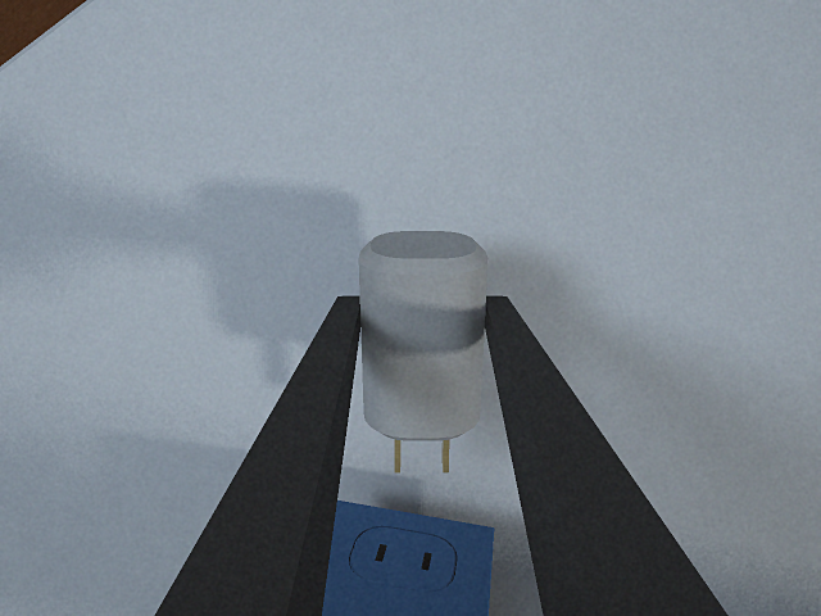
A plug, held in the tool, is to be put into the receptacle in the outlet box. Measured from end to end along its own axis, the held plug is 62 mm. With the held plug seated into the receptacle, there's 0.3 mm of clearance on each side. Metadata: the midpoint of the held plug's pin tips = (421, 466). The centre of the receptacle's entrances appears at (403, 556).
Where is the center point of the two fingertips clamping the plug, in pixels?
(422, 302)
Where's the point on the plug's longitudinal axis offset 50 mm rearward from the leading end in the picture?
(422, 293)
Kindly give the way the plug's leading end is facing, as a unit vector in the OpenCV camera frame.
[0.00, 0.92, 0.39]
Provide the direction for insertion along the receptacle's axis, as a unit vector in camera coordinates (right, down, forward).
[-0.08, 0.94, 0.33]
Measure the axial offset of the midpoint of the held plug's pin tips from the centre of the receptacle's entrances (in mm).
26.0 mm
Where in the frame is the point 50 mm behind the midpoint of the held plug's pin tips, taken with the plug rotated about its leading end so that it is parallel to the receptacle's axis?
(440, 289)
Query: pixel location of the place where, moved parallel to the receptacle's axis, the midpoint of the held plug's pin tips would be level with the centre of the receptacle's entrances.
(413, 546)
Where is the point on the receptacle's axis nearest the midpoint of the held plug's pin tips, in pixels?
(411, 476)
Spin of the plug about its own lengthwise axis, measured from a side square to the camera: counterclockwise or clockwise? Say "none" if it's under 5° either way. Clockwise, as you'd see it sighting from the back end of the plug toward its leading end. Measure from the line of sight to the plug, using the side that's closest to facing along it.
none
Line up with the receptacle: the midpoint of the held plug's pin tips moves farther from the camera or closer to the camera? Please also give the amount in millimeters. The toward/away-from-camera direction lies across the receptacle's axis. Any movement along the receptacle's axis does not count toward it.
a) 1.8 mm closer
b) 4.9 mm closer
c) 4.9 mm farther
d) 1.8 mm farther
b
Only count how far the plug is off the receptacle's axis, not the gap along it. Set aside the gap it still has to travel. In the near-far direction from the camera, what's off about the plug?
It's too far from the camera.
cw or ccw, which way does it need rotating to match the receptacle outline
cw
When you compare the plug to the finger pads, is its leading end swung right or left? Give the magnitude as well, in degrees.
0°
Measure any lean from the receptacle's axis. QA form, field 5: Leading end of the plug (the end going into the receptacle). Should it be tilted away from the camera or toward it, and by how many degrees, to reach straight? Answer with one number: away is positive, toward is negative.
-4°
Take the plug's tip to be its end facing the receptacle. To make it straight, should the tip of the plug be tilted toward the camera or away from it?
The tip should be tilted 4° toward the camera.
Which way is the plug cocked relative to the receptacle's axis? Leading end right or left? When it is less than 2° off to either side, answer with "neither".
right
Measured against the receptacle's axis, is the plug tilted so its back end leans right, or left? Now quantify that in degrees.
left, 5°
